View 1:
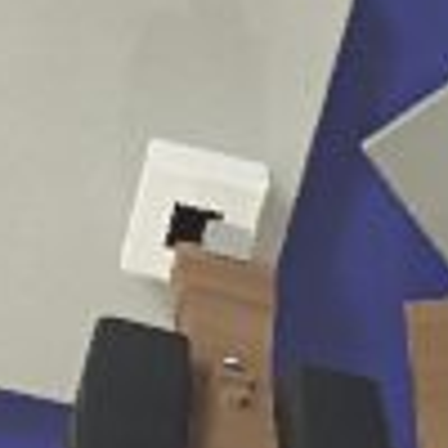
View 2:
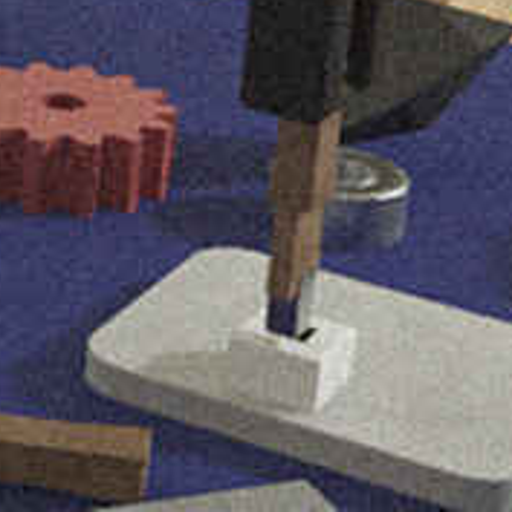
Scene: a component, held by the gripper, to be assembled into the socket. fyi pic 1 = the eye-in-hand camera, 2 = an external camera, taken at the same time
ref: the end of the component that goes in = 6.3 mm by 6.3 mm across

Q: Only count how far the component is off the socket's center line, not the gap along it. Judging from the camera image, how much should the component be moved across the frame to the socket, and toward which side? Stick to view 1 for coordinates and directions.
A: 4.5 mm toward the left
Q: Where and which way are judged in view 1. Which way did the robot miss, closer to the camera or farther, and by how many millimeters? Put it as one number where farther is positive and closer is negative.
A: +0.8 mm
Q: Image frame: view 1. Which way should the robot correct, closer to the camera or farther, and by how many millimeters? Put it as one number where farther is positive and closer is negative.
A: -0.8 mm
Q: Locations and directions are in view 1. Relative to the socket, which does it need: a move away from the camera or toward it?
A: toward
